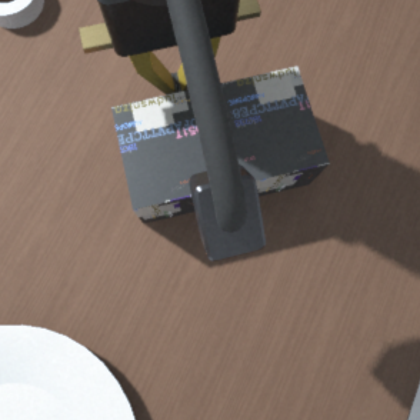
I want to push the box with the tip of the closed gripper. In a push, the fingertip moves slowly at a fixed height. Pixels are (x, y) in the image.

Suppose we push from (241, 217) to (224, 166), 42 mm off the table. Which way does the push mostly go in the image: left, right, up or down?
up

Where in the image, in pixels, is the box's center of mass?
(216, 148)

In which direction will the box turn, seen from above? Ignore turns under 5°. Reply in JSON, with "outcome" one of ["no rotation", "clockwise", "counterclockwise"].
{"outcome": "no rotation"}
